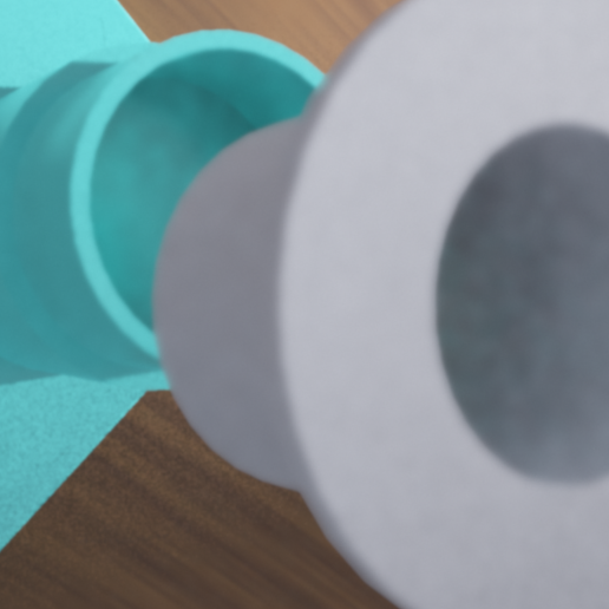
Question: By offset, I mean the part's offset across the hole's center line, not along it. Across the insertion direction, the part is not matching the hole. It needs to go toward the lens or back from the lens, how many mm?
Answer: Back from the lens, 2.3 mm.
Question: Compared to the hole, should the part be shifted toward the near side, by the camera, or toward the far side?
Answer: Toward the far side, 2.3 mm.
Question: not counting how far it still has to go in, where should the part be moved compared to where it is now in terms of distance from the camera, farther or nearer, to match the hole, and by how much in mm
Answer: farther, 2.3 mm
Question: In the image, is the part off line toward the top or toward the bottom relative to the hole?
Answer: Toward the bottom
